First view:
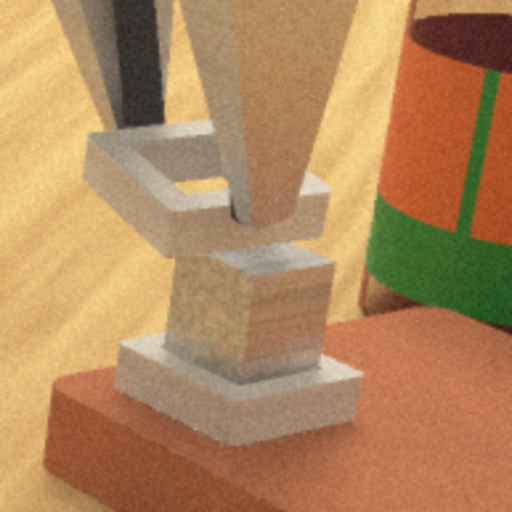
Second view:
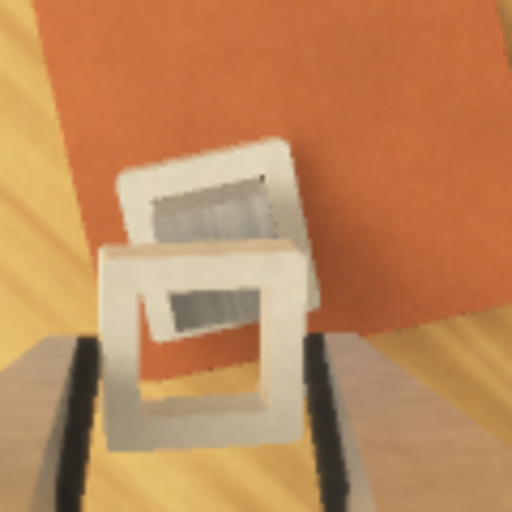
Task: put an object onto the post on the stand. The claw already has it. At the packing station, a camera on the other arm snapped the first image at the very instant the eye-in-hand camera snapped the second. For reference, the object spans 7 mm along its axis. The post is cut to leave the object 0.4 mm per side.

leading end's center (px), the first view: (200, 208)
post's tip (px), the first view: (256, 252)
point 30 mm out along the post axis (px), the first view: (290, 33)
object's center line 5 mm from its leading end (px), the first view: (205, 174)
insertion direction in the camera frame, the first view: [-0.07, 0.92, 0.39]
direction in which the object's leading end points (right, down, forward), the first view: [-0.07, 0.84, 0.53]
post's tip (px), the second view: (221, 264)
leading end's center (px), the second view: (197, 336)
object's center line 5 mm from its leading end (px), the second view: (203, 349)
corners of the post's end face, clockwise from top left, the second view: (150, 220), (267, 194), (291, 308), (176, 333)
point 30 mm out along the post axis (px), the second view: (226, 321)
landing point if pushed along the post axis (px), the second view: (197, 325)
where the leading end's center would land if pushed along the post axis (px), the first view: (194, 248)

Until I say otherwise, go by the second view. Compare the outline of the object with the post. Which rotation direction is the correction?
Counterclockwise

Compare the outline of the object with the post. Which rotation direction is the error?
Clockwise

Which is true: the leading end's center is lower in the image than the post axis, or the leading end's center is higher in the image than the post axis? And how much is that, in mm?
lower, 8 mm

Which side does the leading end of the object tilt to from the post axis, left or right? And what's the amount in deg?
left, 8°

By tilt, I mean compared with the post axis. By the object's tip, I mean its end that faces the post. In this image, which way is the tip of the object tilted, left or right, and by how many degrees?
Left, 8 degrees

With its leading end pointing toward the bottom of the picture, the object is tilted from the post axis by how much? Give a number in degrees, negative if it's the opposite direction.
-4

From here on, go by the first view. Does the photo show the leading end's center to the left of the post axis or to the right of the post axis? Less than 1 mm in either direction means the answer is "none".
left

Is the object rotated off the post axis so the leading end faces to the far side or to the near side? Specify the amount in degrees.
far side, 9°

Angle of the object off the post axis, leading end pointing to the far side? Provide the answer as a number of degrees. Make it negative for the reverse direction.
9

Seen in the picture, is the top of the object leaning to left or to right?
right

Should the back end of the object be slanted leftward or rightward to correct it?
It should be slanted leftward.
